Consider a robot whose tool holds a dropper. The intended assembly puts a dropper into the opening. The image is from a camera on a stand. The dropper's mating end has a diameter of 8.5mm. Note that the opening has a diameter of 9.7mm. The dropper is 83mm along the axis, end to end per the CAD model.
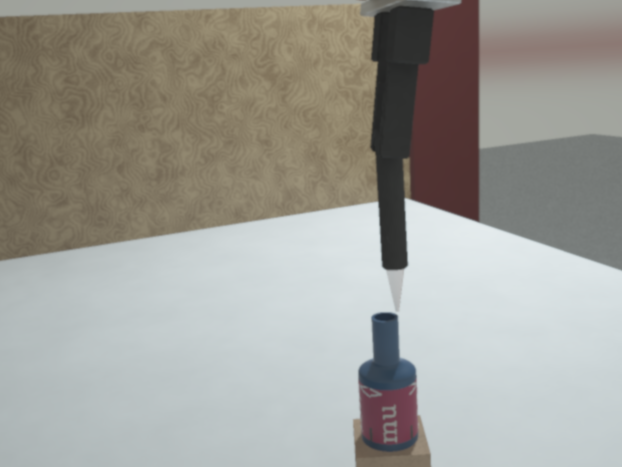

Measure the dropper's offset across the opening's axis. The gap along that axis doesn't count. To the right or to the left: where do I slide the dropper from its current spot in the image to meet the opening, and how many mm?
To the left, 5.8 mm
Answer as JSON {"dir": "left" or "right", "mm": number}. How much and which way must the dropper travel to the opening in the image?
{"dir": "left", "mm": 5.8}
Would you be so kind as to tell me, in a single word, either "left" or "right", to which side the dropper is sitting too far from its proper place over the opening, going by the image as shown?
right
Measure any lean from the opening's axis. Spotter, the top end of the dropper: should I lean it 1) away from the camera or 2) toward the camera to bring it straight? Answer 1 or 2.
2
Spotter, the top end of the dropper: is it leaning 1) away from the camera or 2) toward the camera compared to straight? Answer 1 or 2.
1
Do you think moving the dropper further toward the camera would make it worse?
No
